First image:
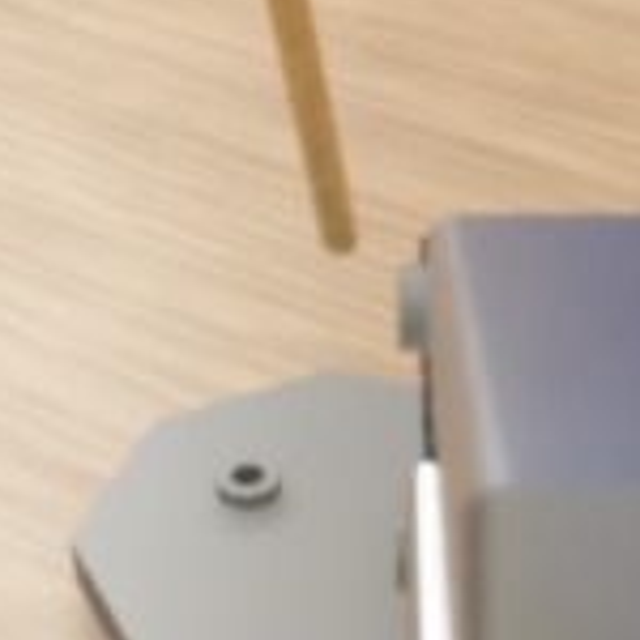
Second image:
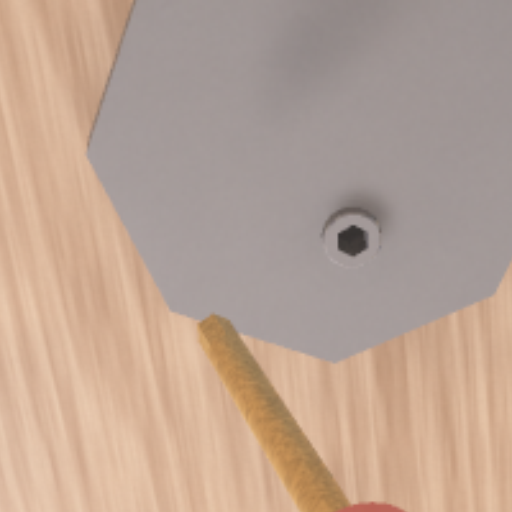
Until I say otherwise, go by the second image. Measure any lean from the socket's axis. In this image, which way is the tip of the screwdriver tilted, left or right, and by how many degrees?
Left, 12 degrees
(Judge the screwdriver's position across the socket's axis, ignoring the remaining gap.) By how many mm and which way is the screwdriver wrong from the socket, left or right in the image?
30 mm left
